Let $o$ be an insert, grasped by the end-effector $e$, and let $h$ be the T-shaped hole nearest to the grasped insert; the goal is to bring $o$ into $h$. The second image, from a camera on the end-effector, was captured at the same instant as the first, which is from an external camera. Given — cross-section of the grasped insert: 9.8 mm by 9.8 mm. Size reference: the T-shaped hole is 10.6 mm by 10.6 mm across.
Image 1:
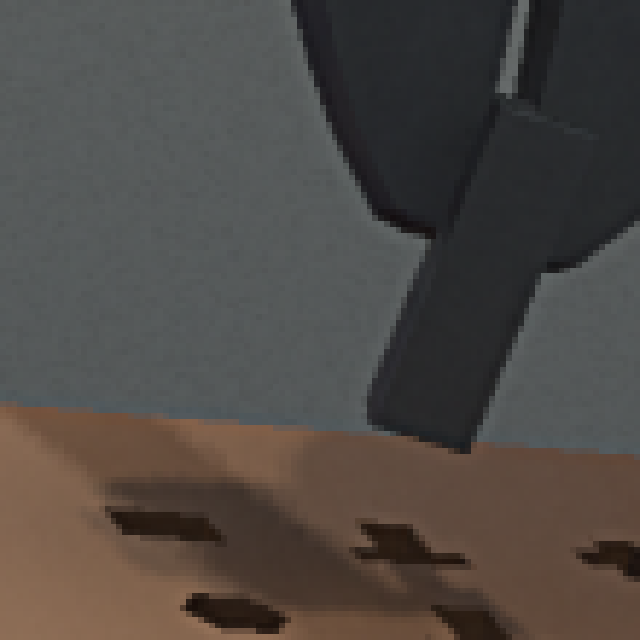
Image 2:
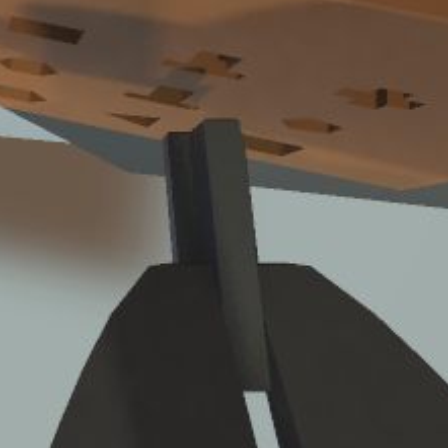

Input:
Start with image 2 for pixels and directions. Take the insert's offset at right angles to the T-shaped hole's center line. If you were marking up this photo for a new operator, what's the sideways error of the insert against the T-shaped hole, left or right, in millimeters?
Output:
Right, 0.9 mm
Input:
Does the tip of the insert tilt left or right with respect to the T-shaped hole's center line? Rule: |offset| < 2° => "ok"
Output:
Left
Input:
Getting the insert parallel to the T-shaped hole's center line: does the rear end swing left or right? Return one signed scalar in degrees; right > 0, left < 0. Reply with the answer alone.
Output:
-12
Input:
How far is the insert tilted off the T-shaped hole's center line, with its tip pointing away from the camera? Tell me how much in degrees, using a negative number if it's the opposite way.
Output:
+1
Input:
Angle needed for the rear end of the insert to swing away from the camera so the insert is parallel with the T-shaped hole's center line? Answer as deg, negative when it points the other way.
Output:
+1
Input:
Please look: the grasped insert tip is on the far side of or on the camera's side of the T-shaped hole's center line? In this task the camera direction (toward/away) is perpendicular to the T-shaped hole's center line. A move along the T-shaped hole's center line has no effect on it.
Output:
Camera's side
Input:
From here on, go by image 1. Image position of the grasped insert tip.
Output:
(402, 426)
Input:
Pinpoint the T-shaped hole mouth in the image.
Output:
(400, 543)
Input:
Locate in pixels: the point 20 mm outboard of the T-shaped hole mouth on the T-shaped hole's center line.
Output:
(446, 331)
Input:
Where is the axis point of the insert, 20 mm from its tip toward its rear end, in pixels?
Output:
(486, 218)
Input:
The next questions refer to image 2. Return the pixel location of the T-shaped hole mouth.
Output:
(210, 64)
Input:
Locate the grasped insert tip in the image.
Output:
(209, 127)
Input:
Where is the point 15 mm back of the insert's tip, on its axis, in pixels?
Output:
(222, 250)
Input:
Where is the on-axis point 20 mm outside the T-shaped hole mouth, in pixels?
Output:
(190, 215)
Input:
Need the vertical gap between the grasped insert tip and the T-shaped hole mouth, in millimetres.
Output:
9.4
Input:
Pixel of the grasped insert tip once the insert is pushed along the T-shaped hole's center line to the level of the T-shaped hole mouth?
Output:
(218, 55)
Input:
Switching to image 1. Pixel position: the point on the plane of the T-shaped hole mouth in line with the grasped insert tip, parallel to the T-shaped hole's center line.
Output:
(380, 524)
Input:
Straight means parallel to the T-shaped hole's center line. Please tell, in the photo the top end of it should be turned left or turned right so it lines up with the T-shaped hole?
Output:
left
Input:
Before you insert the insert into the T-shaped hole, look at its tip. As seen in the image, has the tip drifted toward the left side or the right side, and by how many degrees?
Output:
The left side, 10 degrees
